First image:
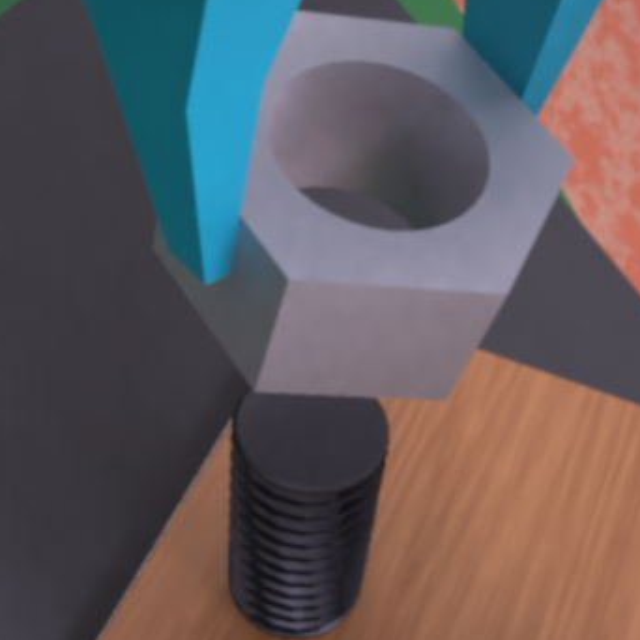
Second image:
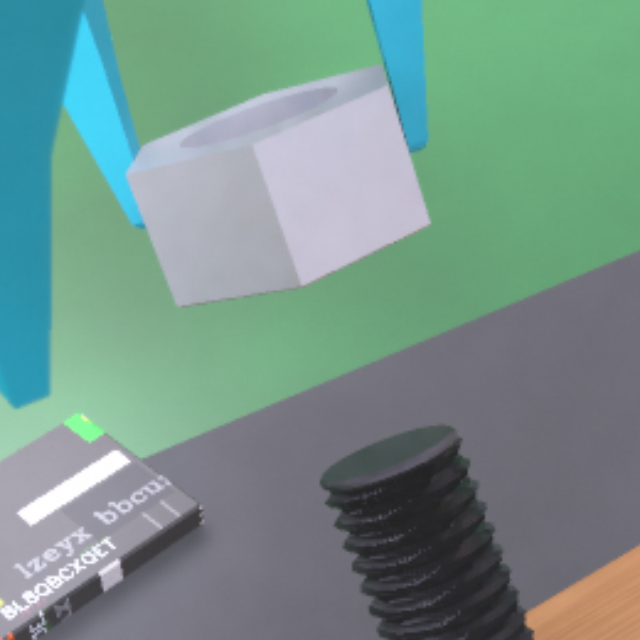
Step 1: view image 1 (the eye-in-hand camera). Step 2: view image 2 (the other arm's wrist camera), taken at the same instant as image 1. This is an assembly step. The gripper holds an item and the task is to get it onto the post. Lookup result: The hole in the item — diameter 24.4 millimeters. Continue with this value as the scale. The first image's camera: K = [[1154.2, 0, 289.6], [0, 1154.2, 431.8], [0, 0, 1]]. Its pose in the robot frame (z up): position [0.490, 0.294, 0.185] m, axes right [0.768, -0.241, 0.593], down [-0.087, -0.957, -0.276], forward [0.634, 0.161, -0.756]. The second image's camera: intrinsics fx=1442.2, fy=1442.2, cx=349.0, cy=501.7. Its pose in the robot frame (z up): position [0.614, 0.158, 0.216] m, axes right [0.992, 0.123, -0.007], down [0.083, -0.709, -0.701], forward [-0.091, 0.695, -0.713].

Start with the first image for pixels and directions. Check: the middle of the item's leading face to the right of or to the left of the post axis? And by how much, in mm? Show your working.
Leading end at (336, 263), post at (311, 424)
Gap along the axis ≈ 34.3 mm
Pushed straight on, it lands at (316, 434)
Its miss has a component of 6.9 px to the right
Scale that way ≈ 6.91 px/mm
Offset = 6.9 / 6.91 = 1.0 mm
So: 1.0 mm right

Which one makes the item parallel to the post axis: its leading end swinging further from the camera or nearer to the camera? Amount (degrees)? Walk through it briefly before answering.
If it were straight, the item would be seen about 46° from end-on
It's seen about 41° from end-on
Its tail end leans 46 - 41 = 5° nearer to the camera, so its leading end points further from the camera
So: 5 degrees nearer

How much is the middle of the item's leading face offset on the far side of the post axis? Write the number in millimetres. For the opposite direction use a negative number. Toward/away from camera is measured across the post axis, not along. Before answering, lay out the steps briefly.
The first image: leading end at (336, 263), post at (311, 424)
The second image: leading end at (303, 248), post at (386, 452)
Let g be the gap along the axis, d the offset away from the first image's camera, and s the offset to the right in the first image
s ≈ 1.0 mm
In the first image it looks 19.7 mm out along the axis: 0.62 g + 0.79 d = 19.7
In the second image it looks 33.1 mm out along the axis: 0.98 g + 0.14 d - 0.14 s = 33.1
Solving: g = 34.2 mm, d = -1.9 mm
So: -1.9

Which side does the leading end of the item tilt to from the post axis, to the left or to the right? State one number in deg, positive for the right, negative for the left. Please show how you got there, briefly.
Leading end at (336, 263)
20 mm back along its center line: (378, 144)
If it were straight, that would be at (352, 127)
The difference has a component of 28.1 px to the right
At about 9.38 px/mm, that's 28.1 / 9.38 = 3.0 mm
Its tail end leans asin(3.0 / 20) = 9° that way, so its leading end points to the left
So: -9
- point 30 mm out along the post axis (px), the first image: (327, 276)
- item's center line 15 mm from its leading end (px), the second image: (270, 152)
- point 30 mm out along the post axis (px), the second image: (317, 272)
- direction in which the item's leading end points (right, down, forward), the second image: [0.31, 0.87, 0.39]
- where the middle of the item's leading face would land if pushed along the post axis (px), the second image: (383, 456)

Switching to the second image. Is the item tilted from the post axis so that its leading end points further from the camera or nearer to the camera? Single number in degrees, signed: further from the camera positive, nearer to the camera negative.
10

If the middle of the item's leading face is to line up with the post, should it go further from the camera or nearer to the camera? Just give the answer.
further

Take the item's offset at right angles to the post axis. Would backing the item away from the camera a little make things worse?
No

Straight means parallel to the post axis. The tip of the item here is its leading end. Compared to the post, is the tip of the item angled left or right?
Left.
